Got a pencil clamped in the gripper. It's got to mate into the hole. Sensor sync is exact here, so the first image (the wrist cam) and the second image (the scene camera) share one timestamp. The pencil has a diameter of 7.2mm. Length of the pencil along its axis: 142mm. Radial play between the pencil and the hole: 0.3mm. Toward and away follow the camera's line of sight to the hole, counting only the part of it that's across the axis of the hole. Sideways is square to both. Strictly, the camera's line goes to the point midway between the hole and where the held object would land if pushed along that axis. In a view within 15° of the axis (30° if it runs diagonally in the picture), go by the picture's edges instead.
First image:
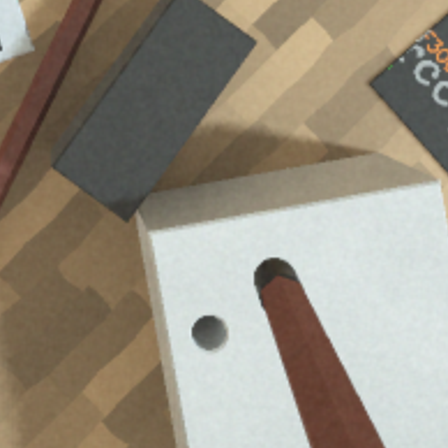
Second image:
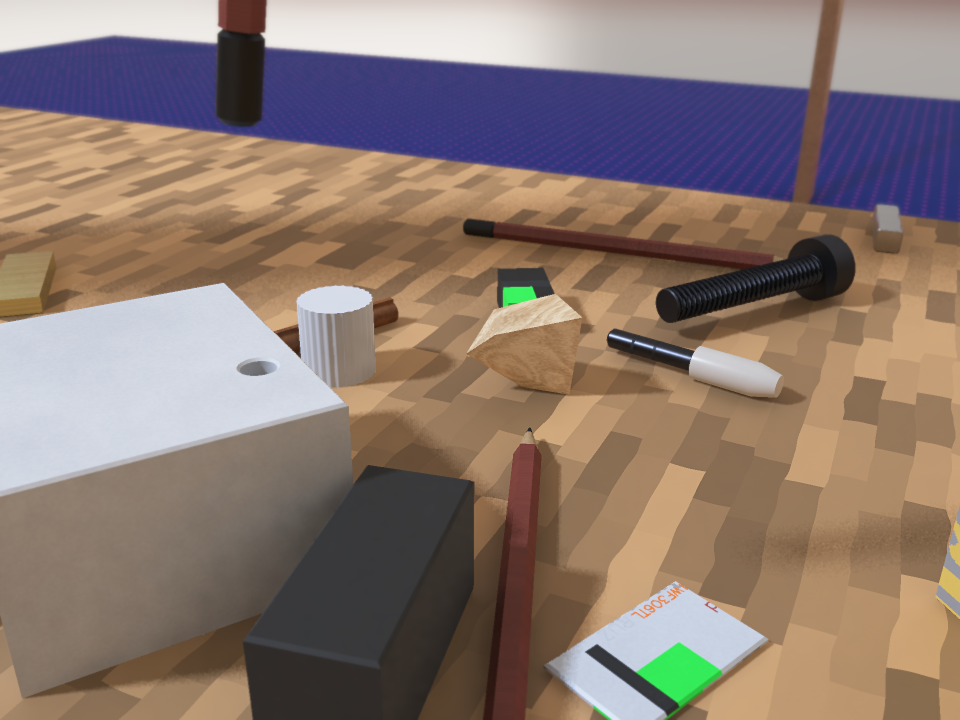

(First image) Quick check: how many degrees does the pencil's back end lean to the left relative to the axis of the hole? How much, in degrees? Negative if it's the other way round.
5
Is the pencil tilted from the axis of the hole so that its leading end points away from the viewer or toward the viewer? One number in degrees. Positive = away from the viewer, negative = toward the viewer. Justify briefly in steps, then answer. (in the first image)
If it were straight, the pencil would be seen about 19° from end-on
It's seen about 13° from end-on
Its back end leans 19 - 13 = 6° toward the viewer, so its leading end points away from the viewer
Answer: 6
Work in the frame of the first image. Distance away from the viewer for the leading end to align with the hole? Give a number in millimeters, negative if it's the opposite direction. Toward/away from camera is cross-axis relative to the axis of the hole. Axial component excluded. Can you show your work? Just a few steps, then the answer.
The first image: leading end at (274, 278), hole at (209, 333)
The second image: leading end at (238, 123), hole at (258, 366)
Let g be the gap along the axis, d the offset away from the first image's camera, and s the offset to the right in the first image
s ≈ 16.3 mm
In the first image it looks -3.3 mm out along the axis: 0.33 g + 0.94 d - 0.09 s = -3.3
In the second image it looks 38.7 mm out along the axis: 0.9 g + 0.33 d - 0.27 s = 38.7
Solving: g = 55.8 mm, d = -21.5 mm
Answer: 21.5
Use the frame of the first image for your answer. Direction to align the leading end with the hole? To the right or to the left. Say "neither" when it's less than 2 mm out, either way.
left
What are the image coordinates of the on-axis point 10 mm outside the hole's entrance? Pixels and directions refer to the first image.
(216, 348)
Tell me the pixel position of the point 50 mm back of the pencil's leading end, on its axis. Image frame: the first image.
(313, 370)
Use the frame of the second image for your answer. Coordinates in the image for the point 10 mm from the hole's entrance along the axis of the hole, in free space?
(253, 322)
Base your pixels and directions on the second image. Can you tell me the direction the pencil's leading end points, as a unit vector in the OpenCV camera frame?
[-0.14, 0.90, 0.42]
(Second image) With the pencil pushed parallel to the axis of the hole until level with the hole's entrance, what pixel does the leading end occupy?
(269, 428)
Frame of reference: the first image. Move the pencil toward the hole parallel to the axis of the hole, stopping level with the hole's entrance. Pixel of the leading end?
(219, 211)
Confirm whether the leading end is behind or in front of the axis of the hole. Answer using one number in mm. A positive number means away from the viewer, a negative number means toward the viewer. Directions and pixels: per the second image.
-27.1
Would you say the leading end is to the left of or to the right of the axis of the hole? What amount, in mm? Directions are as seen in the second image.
right, 0.9 mm
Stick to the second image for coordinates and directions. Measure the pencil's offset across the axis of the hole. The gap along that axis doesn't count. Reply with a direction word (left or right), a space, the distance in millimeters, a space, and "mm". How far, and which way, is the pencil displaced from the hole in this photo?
right 0.9 mm
